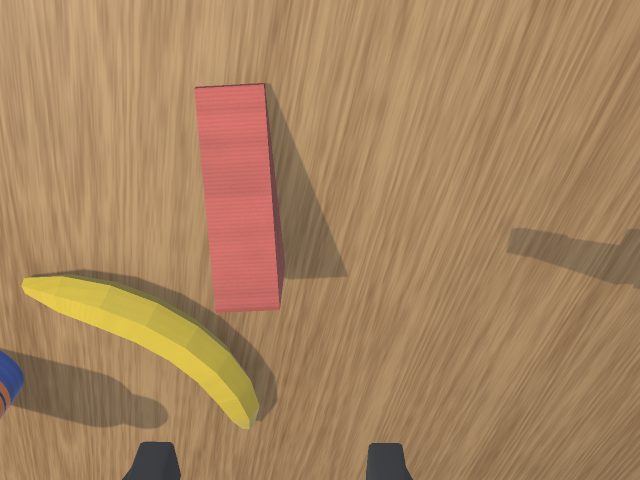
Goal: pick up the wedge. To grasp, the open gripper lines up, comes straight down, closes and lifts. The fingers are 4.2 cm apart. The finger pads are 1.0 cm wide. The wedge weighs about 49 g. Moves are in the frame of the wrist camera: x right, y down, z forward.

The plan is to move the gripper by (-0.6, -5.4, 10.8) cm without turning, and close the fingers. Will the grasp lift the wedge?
No.

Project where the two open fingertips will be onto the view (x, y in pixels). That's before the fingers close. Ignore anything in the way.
(238, 228) and (330, 229)

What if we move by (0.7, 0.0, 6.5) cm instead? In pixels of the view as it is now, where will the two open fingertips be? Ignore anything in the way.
(253, 374) and (369, 375)
